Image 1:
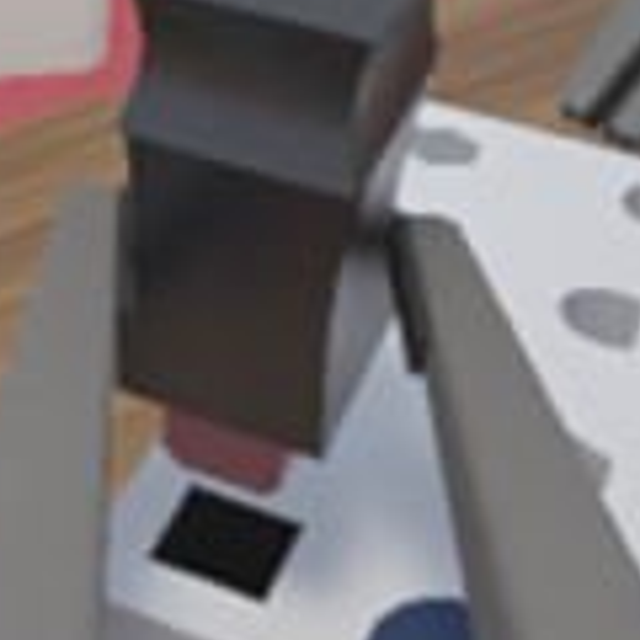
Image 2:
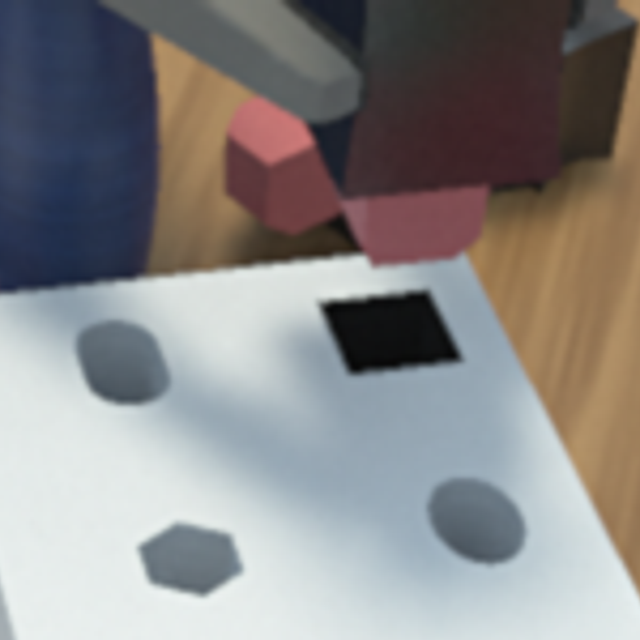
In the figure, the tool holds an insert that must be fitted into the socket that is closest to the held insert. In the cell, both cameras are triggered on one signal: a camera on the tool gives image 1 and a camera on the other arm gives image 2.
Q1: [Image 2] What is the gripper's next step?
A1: It's lined up and straight, so slide it straight in.
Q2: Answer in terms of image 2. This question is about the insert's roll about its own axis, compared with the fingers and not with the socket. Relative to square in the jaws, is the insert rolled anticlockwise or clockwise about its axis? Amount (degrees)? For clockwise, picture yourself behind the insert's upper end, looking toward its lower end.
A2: 22.1° clockwise
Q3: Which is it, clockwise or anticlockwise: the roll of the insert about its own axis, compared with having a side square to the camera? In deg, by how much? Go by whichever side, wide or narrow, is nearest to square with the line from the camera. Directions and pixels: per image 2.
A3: 20.8° anticlockwise
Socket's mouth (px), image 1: (226, 541)
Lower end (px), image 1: (238, 455)
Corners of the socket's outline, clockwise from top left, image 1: (191, 482), (305, 524), (265, 605), (145, 559)
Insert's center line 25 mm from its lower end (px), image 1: (260, 282)
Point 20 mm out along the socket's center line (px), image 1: (244, 411)
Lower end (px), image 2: (400, 238)
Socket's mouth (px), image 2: (389, 331)
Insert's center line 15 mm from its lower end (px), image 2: (414, 124)
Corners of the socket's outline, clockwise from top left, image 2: (316, 301), (429, 288), (465, 362), (348, 376)
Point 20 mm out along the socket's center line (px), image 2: (406, 189)
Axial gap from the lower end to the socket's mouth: 13.4 mm
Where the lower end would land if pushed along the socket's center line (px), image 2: (389, 331)
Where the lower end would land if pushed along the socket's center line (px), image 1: (226, 541)
